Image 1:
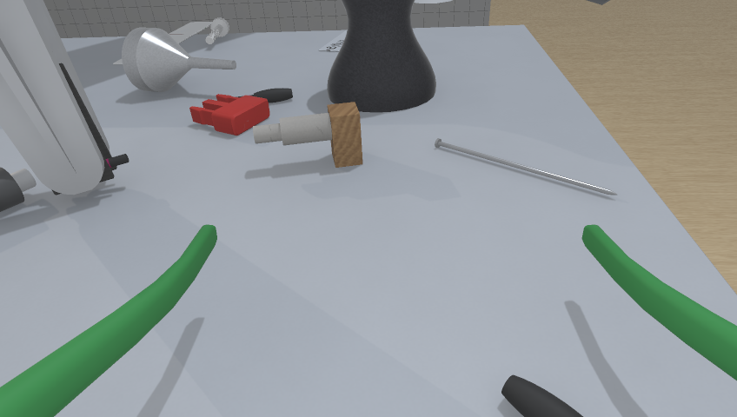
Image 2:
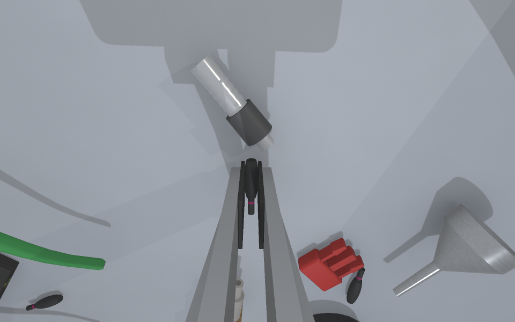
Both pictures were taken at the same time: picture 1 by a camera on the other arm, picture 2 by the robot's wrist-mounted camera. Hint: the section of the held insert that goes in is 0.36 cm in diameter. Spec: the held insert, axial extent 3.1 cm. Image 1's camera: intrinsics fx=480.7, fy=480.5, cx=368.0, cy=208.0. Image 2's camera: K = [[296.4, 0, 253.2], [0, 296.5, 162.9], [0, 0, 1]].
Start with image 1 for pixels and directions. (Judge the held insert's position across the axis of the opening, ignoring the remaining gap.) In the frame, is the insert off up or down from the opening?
down
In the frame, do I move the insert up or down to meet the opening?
up
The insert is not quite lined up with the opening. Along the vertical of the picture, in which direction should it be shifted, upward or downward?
Upward
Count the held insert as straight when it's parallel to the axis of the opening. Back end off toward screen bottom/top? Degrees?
Toward screen bottom, 10°
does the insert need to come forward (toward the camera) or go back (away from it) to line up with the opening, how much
forward, 1.9 mm
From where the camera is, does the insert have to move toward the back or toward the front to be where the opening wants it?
front
